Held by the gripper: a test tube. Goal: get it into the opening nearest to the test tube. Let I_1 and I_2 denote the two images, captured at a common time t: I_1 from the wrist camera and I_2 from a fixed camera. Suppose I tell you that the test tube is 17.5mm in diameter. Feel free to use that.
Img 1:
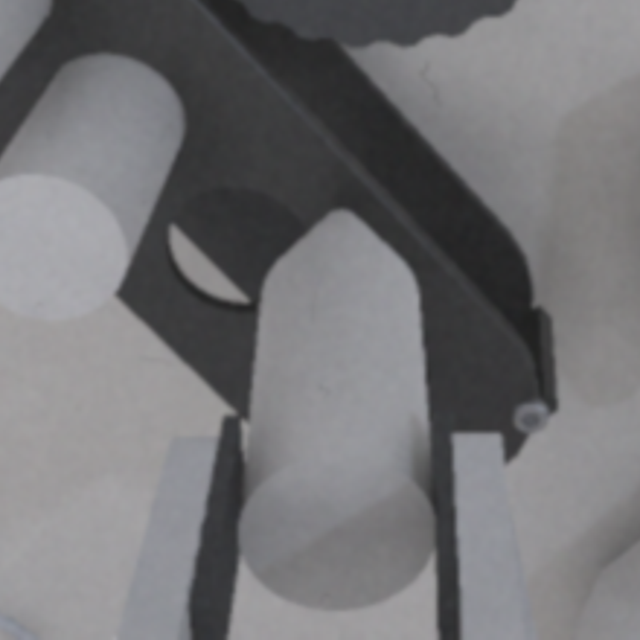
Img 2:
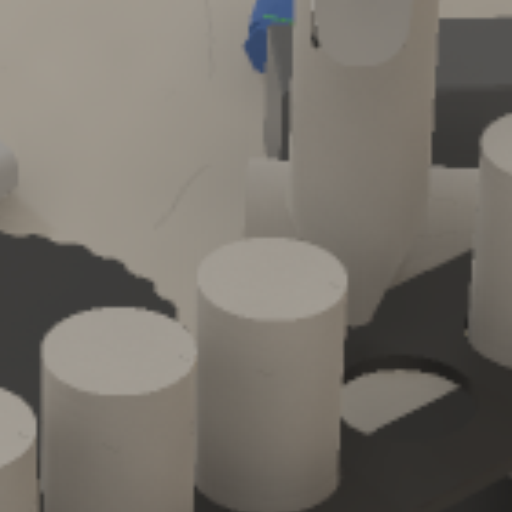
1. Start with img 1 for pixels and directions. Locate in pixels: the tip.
[341, 225]
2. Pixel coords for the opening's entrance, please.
[238, 251]
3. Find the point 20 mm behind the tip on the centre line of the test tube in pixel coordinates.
[340, 326]
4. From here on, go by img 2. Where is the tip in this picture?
[352, 318]
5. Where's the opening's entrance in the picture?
[404, 397]
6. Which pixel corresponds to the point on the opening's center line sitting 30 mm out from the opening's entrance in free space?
[417, 192]
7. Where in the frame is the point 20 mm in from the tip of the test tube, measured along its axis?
[359, 176]
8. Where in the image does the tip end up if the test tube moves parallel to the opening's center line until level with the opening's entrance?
[351, 336]
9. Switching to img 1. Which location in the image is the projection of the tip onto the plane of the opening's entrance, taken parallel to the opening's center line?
[343, 213]
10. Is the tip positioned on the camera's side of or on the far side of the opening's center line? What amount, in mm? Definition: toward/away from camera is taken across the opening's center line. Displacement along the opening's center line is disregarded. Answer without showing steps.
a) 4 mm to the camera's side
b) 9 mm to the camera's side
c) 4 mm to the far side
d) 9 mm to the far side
b
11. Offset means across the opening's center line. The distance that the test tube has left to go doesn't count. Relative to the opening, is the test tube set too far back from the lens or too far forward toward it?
Too far forward toward the lens, 9 mm.
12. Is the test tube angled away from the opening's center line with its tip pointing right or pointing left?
Left
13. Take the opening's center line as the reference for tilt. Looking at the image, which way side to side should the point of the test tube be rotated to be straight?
Right
